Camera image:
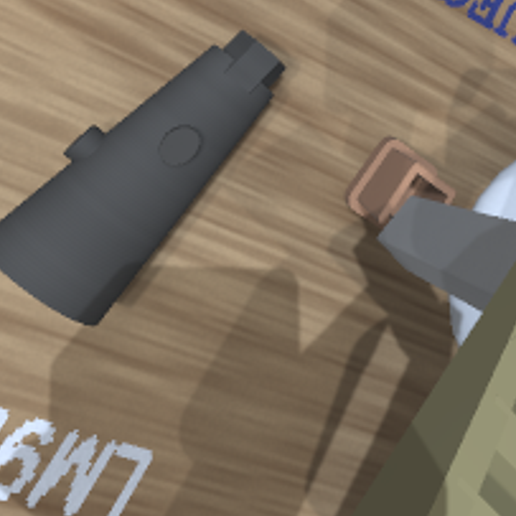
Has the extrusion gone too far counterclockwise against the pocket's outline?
No
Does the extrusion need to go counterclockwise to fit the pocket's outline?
Yes
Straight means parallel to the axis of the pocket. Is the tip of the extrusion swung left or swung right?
It's swung right.
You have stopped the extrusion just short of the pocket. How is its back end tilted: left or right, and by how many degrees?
Left, 3°
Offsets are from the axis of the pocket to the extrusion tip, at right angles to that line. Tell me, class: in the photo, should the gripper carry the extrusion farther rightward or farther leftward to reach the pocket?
It should carry it farther rightward.
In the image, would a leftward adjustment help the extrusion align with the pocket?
No
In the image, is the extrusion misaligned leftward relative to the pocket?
Yes
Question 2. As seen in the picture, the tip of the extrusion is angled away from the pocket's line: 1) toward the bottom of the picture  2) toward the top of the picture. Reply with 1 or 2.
1
